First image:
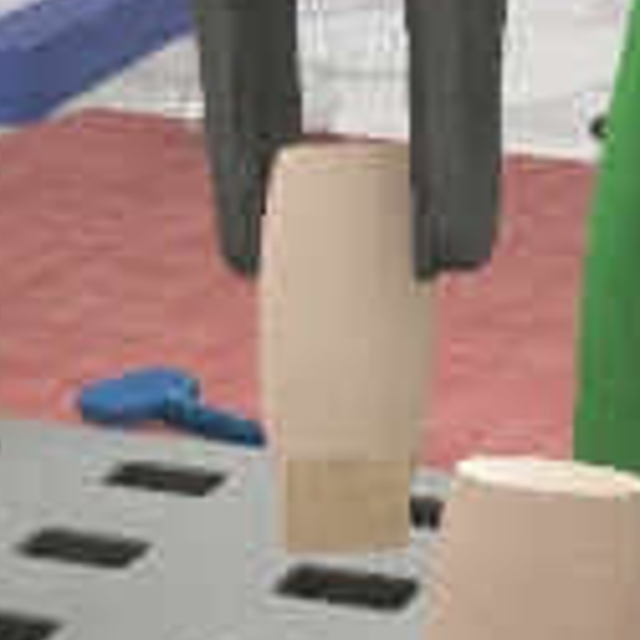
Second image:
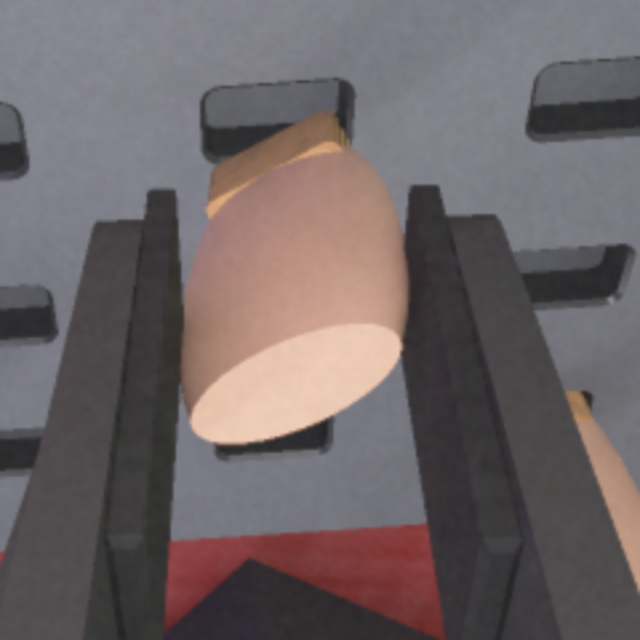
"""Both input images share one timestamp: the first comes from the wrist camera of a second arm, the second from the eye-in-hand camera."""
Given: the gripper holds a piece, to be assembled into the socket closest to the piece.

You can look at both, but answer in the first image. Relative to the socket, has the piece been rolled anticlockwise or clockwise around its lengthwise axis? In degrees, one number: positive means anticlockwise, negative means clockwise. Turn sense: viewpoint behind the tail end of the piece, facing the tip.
+28
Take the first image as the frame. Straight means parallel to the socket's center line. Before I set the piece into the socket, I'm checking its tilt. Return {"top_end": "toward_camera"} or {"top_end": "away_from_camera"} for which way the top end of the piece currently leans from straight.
{"top_end": "away_from_camera"}
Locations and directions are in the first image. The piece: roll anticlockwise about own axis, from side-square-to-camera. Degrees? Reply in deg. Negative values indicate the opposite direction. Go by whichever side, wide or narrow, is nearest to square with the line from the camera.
+8
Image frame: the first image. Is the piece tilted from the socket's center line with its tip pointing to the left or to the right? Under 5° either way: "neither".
neither
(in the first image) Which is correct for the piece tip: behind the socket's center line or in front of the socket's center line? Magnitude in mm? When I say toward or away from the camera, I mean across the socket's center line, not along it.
In front, 1.6 mm
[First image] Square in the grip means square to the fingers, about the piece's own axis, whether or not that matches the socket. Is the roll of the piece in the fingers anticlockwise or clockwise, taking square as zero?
Anticlockwise
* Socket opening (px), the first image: (347, 587)
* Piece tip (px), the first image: (343, 547)
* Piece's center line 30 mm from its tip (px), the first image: (348, 250)
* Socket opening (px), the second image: (277, 123)
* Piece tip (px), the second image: (284, 167)
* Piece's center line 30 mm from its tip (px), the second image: (290, 313)
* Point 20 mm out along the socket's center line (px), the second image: (304, 252)
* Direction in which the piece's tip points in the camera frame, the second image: [0.08, -0.46, 0.88]
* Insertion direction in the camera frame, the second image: [-0.04, -0.67, 0.74]
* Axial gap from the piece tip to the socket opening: 5.2 mm
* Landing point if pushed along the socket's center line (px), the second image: (278, 137)
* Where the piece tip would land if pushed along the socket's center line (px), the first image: (342, 593)
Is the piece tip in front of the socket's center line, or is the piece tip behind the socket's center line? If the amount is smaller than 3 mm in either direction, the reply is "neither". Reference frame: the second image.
neither
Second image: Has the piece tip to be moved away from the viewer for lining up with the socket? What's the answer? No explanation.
No
